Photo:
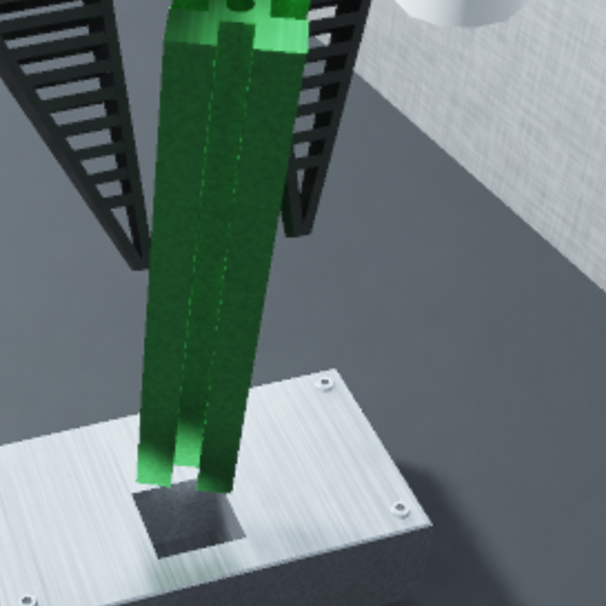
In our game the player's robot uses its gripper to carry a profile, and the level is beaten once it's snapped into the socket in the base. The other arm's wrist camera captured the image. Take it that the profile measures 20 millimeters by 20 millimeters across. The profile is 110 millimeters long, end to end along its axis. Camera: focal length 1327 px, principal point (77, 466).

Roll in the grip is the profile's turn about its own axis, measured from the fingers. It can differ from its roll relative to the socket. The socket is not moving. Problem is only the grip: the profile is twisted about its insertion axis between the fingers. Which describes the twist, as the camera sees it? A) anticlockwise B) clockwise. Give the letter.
B
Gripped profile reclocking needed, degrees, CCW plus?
+23.8°
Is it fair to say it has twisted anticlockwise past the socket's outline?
No
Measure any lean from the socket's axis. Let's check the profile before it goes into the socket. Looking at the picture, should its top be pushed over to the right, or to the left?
Left
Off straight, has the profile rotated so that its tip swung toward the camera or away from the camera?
Away from the camera
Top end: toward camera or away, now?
toward
